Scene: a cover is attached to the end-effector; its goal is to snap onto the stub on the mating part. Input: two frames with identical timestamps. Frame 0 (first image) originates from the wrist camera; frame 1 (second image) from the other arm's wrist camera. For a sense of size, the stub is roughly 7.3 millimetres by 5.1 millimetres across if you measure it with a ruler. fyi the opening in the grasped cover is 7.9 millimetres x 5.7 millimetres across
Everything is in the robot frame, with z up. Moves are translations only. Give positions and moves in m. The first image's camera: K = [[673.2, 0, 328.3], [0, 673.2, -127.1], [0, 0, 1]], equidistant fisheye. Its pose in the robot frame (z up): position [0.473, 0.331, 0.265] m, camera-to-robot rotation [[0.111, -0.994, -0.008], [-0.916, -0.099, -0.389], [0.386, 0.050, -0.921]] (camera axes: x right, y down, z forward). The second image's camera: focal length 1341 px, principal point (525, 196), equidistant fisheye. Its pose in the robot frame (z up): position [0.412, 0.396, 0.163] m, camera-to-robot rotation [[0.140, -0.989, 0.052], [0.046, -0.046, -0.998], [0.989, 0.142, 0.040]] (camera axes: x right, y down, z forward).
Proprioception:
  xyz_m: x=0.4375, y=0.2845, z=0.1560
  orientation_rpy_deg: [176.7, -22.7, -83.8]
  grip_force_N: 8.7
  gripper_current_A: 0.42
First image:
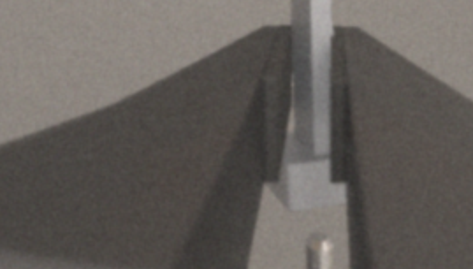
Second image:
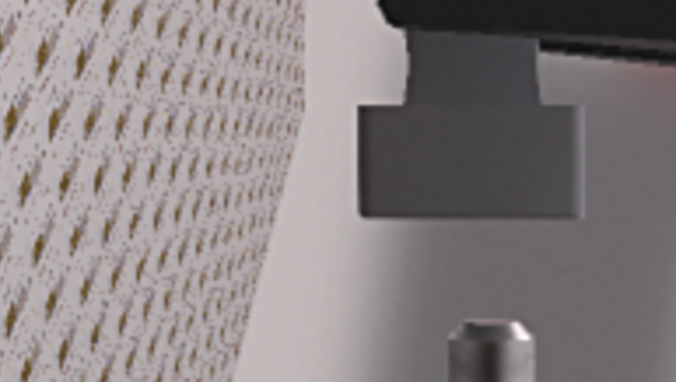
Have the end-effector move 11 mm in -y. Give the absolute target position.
x=0.4375, y=0.2735, z=0.1560
